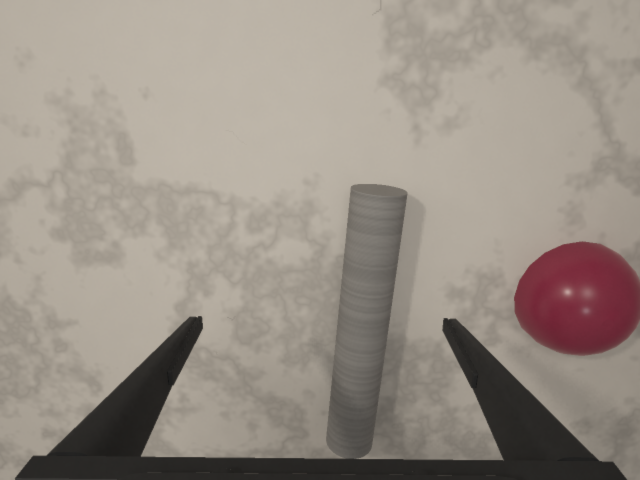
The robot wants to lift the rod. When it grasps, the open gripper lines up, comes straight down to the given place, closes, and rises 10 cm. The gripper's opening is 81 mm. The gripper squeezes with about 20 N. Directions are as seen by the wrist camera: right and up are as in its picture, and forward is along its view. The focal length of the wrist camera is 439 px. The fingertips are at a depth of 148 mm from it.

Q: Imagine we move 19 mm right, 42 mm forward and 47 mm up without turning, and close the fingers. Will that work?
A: Yes
